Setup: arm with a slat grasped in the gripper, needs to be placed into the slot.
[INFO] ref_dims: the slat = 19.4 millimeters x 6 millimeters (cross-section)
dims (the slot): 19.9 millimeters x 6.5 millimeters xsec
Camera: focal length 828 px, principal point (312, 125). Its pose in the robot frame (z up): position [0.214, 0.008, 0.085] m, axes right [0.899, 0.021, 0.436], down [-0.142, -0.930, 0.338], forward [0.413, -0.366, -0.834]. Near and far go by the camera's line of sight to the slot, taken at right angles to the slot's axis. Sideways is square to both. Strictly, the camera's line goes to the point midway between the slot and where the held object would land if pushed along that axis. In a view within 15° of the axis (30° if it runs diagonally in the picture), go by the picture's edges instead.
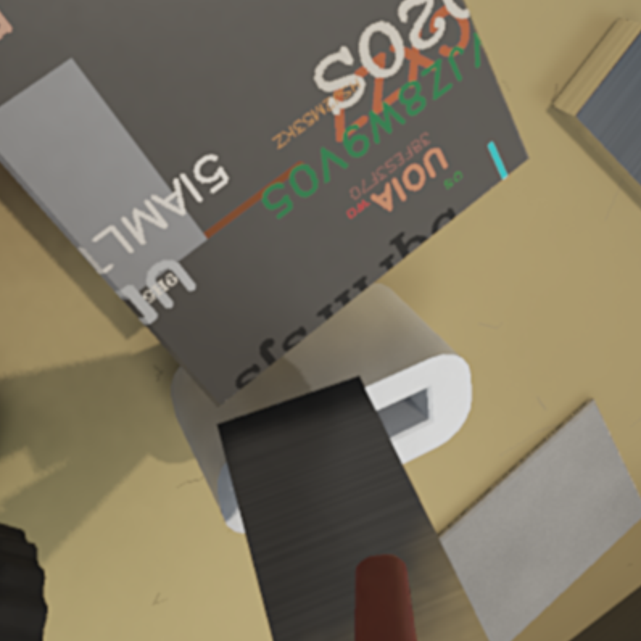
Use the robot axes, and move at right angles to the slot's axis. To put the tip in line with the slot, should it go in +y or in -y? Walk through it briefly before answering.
Move right ≈ 7.5 mm, along [0.88, 0.48, 0.00]
Move away from the camera ≈ 17.0 mm, along [0.48, -0.88, 0.00]
y: 7.5 × 0.48 + 17.0 × -0.88 = -11.4 mm
=> -y
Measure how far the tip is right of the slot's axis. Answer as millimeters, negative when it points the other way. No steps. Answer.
-7.5
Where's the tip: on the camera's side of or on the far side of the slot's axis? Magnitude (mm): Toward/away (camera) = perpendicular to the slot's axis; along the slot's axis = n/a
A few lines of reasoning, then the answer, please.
Tip at (292, 414), slot at (373, 432)
Gap along the axis ≈ 3.5 mm
Pushed straight in, it lands at (281, 398)
Its miss has a component of 83.8 px towards the camera
Scale that way ≈ 4.92 px/mm
Offset = 83.8 / 4.92 = 17.0 mm
=> 17.0 mm to the camera's side
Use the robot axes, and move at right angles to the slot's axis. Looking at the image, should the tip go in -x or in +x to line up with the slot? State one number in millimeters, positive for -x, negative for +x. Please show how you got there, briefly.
Move right ≈ 7.5 mm, along [0.88, 0.48, 0.00]
Move away from the camera ≈ 17.0 mm, along [0.48, -0.88, 0.00]
x: 7.5 × 0.88 + 17.0 × 0.48 = 14.8 mm
=> -14.8
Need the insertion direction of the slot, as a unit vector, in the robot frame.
[0.00, 0.00, -1.00]
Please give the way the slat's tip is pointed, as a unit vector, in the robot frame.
[0.15, 0.09, -0.98]
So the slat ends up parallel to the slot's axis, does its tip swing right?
no
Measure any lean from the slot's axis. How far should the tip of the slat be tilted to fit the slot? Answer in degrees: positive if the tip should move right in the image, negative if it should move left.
-10°
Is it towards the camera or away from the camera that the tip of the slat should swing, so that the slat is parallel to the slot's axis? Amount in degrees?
0°
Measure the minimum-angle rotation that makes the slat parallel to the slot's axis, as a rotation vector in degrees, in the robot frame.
[-5, 9, 0]
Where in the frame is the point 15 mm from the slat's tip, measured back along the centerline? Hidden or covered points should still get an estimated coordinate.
(327, 508)
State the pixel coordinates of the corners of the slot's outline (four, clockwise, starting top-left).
(310, 443), (429, 388), (431, 421), (315, 476)
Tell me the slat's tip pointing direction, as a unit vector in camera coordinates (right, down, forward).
[-0.29, -0.43, 0.85]
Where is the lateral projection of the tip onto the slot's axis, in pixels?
(385, 447)
